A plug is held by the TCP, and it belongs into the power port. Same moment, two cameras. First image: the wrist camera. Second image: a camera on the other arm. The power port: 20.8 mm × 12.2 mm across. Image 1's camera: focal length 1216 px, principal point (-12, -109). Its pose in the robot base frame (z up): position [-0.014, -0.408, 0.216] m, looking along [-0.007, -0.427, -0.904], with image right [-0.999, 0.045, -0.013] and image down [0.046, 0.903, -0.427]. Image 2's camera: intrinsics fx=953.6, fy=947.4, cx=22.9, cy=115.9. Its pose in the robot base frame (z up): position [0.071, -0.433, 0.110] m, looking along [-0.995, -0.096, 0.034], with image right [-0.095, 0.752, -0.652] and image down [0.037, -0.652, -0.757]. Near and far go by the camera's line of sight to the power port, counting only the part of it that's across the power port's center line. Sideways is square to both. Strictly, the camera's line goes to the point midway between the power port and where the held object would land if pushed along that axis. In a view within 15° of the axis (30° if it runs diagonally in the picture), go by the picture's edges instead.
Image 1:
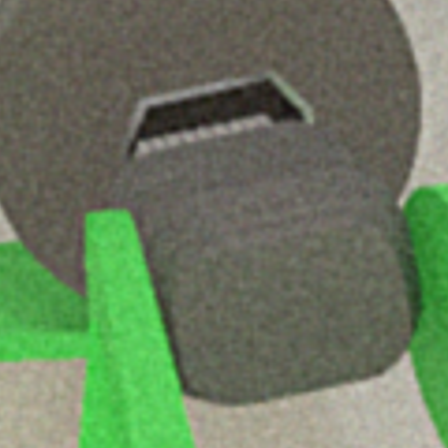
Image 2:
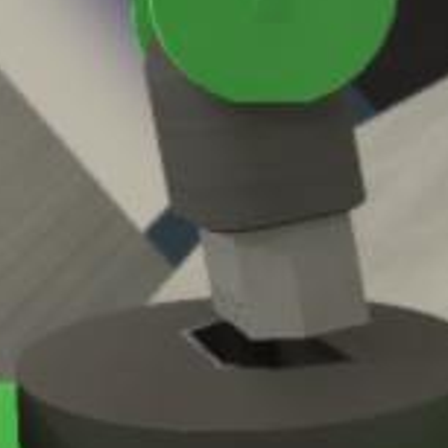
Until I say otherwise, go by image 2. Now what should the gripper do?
Swing the plug's tail end 5 deg right, pivoting on its tip. Shift the plug 0.3 cm left and 0.1 cm away from the camera. Then guide it straight in.
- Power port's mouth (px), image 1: (217, 141)
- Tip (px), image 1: (211, 177)
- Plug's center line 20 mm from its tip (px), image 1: (249, 243)
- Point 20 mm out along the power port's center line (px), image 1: (257, 217)
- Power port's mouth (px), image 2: (255, 341)
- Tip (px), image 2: (281, 314)
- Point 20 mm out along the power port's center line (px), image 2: (240, 170)
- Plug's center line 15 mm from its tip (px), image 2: (257, 186)
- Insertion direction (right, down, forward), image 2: [0.10, 0.99, 0.03]
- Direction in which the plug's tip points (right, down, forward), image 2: [0.19, 0.98, 0.03]
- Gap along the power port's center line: 0.3 cm
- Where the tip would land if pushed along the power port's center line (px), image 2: (284, 342)
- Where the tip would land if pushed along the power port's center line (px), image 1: (206, 166)
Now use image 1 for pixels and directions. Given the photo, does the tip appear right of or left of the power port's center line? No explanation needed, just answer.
Left
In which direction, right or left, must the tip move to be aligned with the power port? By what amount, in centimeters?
Right, 0.2 cm
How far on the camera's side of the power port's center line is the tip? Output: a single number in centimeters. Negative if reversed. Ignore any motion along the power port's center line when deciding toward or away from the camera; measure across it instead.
-0.2
